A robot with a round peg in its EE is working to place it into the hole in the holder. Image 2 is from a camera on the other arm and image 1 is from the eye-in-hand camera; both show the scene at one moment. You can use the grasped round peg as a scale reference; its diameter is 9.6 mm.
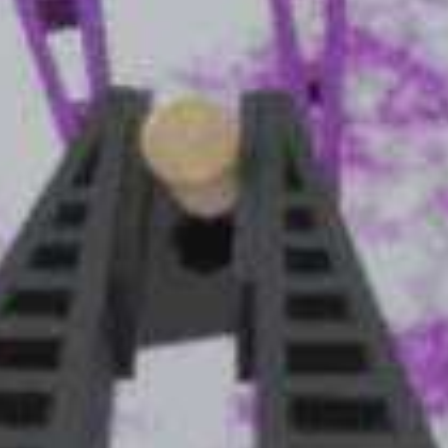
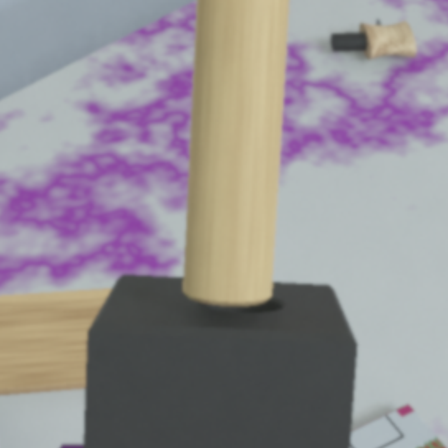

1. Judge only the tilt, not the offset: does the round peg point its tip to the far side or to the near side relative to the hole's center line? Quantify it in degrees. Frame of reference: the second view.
0°
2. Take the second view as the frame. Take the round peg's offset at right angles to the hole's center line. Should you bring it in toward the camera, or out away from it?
Out away from it
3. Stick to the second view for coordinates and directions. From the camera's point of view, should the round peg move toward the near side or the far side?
Toward the far side.
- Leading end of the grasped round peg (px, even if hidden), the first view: (207, 181)
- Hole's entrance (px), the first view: (205, 240)
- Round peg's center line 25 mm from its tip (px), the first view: (202, 169)
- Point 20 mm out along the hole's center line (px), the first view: (201, 236)
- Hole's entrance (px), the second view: (240, 302)
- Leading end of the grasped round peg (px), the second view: (227, 297)
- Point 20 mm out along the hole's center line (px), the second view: (250, 129)
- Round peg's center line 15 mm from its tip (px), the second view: (234, 158)
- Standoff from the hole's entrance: 0.2 cm
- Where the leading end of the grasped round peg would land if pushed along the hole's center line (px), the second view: (226, 317)
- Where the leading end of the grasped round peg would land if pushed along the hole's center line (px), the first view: (208, 182)
